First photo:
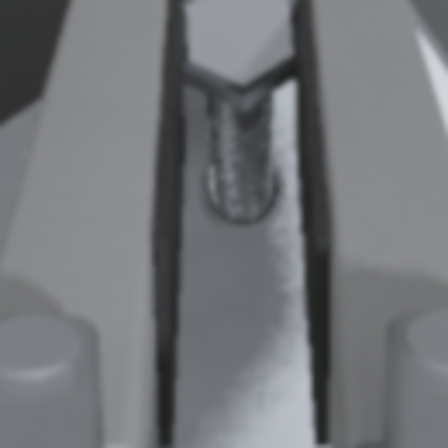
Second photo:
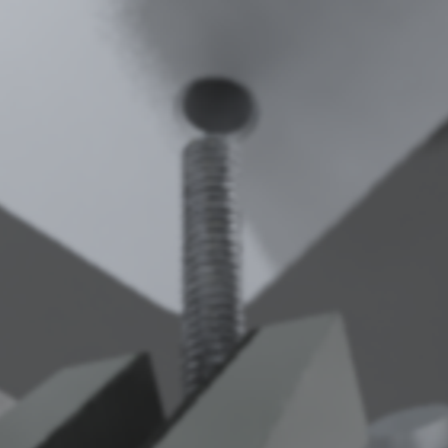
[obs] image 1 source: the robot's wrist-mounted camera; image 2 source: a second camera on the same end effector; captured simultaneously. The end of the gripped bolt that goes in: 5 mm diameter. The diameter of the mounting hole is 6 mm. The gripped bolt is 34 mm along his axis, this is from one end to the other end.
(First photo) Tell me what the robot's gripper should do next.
Tilt the gripped bolt's back end 23° toward the bottom of the picture, pivoting on its tip. Then slide it straight in.
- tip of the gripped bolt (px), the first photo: (241, 192)
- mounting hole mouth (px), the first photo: (242, 190)
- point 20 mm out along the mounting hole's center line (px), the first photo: (237, 211)
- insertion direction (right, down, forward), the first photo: [0.01, 0.02, 1.00]
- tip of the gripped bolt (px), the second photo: (211, 148)
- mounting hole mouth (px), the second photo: (216, 111)
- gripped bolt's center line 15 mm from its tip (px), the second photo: (212, 302)
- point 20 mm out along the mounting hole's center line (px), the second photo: (191, 246)
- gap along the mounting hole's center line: 5.6 mm
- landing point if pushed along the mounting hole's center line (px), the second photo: (217, 113)
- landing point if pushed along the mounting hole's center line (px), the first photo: (242, 187)
